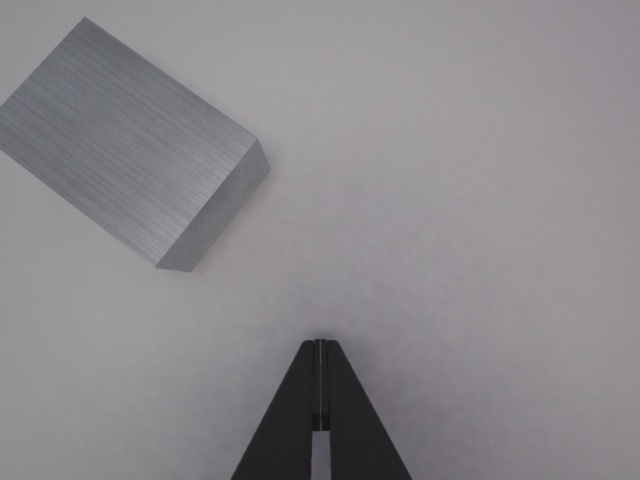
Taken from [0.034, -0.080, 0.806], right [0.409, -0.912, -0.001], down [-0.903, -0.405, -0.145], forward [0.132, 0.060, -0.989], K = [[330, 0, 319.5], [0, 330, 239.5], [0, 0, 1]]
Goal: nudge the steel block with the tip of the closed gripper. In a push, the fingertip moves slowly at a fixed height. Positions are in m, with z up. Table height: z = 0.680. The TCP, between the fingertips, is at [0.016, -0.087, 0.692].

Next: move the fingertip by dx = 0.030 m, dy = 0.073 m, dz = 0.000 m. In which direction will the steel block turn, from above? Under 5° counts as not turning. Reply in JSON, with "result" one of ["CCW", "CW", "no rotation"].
{"result": "no rotation"}

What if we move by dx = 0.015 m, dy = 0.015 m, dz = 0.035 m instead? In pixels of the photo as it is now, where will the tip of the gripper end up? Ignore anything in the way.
[287, 285]
